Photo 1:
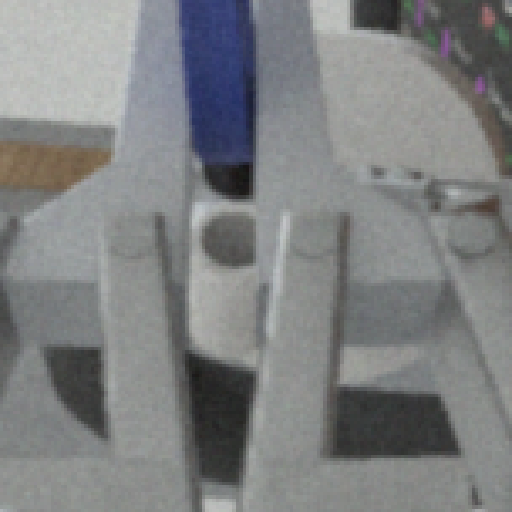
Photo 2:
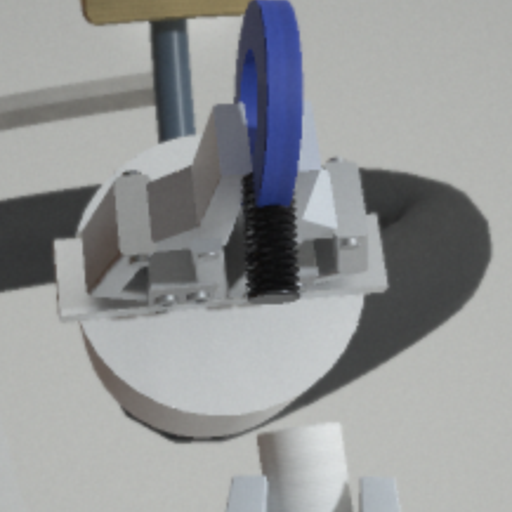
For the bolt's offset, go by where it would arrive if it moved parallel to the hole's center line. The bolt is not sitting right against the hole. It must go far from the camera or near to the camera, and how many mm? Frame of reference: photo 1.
Far from the camera, by 5 mm.
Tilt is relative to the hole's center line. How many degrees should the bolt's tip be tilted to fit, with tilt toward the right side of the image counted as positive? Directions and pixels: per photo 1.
-5°
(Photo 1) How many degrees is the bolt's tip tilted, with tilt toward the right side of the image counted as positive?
5°
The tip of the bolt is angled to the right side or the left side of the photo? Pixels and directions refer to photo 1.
It is angled to the right side.
